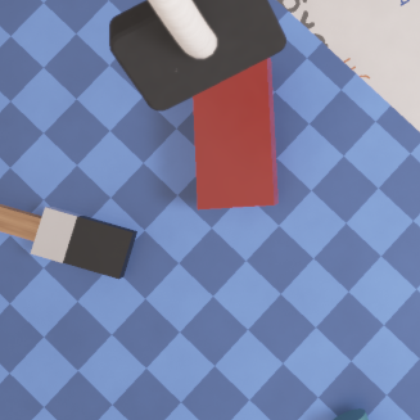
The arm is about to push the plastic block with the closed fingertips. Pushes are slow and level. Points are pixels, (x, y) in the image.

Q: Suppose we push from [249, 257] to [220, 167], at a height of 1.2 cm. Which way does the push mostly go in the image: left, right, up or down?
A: up

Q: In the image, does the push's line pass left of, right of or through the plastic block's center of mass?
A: Left of it

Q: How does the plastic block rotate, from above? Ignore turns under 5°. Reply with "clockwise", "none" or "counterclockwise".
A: clockwise
